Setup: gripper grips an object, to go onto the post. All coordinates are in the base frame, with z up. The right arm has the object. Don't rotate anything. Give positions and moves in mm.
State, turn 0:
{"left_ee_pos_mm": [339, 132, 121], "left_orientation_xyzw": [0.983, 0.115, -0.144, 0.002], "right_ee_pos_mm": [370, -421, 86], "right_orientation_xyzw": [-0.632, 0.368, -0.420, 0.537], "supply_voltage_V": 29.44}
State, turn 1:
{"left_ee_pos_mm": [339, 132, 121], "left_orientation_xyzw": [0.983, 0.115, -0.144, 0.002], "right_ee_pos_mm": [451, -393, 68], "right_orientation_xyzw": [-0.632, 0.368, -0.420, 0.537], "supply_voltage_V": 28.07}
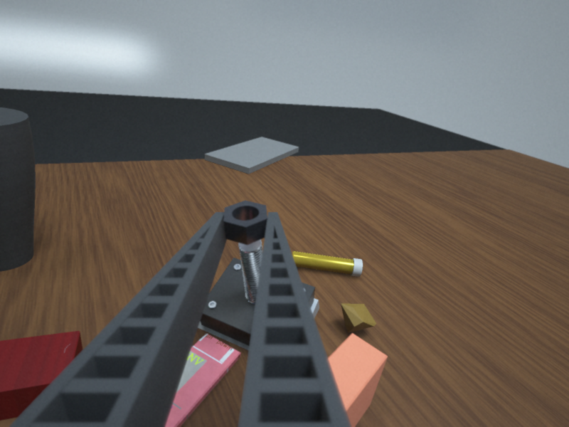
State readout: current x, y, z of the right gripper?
[451, -393, 68]

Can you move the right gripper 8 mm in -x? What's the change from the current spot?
[-8, 0, 0]

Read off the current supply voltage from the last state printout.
28.07 V

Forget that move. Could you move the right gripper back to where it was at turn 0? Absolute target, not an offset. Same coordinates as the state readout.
[370, -421, 86]
